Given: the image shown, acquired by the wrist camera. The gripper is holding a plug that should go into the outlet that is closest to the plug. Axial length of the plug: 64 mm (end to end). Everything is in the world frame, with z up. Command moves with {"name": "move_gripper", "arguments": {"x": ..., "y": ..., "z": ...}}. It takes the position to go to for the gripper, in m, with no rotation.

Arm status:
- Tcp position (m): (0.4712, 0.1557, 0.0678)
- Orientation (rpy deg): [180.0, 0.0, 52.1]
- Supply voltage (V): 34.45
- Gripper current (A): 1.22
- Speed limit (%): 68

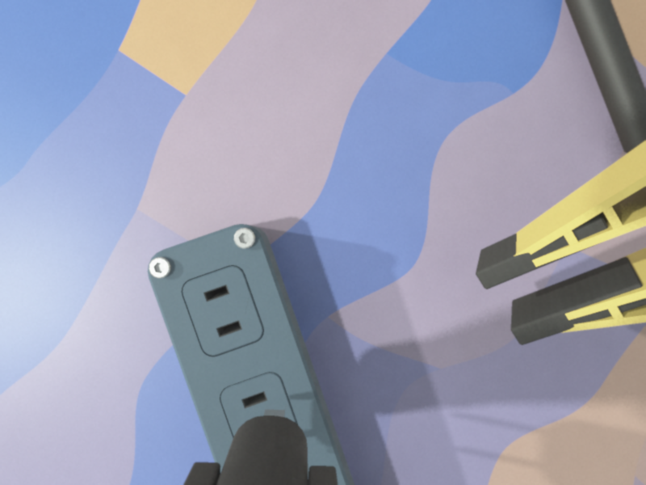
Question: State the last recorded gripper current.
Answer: 1.22 A
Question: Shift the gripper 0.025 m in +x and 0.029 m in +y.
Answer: {"name": "move_gripper", "arguments": {"x": 0.4962, "y": 0.1847, "z": 0.0678}}
